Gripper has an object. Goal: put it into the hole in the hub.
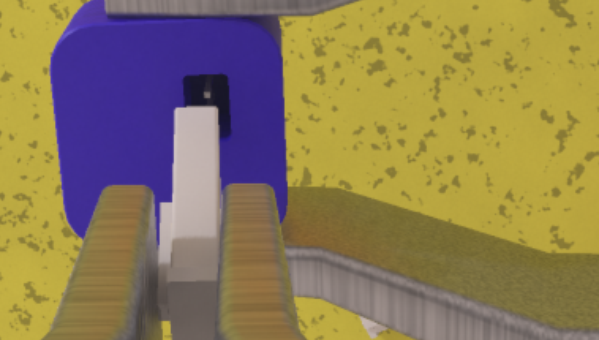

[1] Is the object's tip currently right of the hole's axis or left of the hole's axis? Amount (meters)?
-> 0.0007 m left

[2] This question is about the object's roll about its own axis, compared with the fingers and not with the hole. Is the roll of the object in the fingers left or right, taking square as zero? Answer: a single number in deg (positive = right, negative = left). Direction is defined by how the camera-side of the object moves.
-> 0

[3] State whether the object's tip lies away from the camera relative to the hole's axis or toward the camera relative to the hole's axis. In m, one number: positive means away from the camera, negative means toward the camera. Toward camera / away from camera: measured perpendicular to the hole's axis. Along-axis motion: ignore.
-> 0.0020

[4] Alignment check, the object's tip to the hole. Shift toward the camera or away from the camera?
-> Toward

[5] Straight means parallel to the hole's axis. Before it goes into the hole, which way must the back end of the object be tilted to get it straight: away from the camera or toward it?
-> The back end must be tilted 20° toward the camera.

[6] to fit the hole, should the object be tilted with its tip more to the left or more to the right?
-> right
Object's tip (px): x=197, y=132
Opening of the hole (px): x=207, y=108
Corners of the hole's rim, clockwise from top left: x=182, y=75, x=228, y=73, x=231, y=141, x=186, y=142
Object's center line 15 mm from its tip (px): x=197, y=217
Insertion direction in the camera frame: [0.00, -0.36, 0.93]
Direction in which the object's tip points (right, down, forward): [-0.04, -0.67, 0.74]
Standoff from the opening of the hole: 0.0034 m
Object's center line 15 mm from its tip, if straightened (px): x=190, y=175
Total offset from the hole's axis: 0.0021 m
